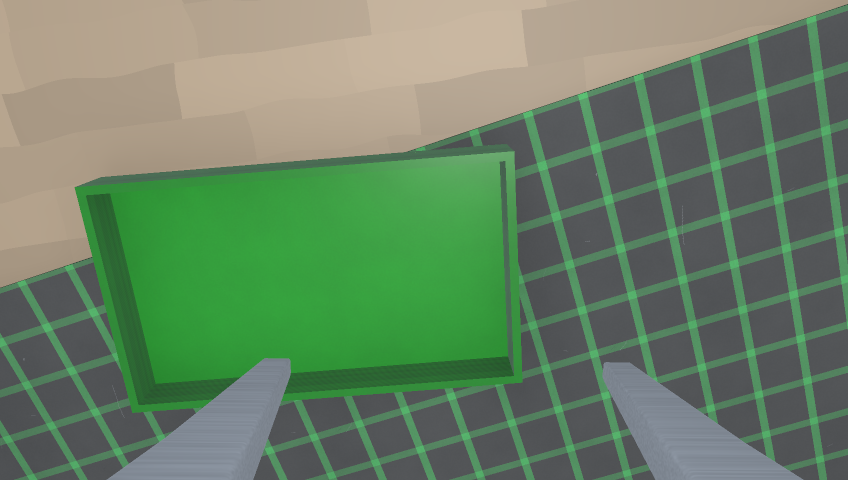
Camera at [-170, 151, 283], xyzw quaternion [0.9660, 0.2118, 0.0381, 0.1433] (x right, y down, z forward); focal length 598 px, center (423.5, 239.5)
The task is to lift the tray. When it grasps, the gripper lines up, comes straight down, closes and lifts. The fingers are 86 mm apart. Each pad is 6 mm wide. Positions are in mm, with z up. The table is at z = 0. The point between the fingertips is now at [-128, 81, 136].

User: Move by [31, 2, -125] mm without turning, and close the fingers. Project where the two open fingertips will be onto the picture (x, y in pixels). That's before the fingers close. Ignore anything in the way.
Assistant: [404, 257] and [582, 260]

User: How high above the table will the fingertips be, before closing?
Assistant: 11 mm

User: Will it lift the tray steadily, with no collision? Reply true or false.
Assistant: true

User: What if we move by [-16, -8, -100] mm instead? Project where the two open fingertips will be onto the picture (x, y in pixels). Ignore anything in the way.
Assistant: [294, 254] and [492, 256]

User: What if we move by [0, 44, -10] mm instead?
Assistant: [356, 215] and [671, 220]
